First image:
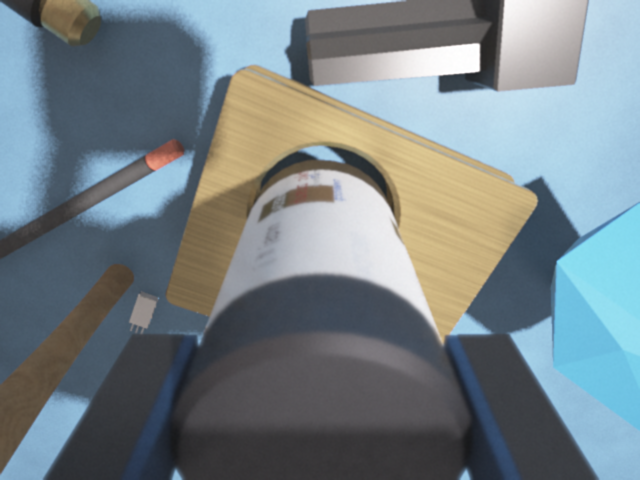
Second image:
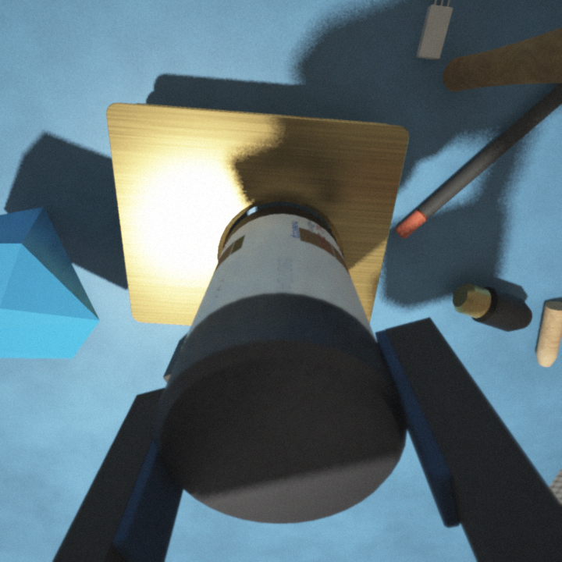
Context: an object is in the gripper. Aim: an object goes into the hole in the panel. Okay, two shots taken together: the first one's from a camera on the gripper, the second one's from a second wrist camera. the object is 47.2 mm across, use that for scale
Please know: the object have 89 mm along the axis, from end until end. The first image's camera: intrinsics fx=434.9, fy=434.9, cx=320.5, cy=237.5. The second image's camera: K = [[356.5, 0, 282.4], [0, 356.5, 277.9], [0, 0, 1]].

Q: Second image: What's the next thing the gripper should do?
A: Shift the object 1 mm away from the camera. Then slide it straight in.

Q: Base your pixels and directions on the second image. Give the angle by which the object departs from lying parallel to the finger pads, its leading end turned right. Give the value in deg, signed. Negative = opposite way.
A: 0
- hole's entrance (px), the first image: x=323, y=218
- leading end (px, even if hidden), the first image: x=321, y=226
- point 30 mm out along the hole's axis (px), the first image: x=324, y=259
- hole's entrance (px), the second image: x=280, y=261
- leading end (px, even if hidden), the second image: x=281, y=261
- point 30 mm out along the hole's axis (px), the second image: x=279, y=294
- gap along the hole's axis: 4 mm
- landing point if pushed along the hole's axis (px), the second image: x=281, y=257
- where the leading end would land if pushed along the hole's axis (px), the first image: x=321, y=221

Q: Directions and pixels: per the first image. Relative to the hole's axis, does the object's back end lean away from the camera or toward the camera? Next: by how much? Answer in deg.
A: 0°

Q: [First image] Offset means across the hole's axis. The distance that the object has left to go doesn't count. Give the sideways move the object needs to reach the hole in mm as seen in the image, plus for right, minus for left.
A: +1 mm

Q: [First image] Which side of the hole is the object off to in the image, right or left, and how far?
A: Left, 1 mm
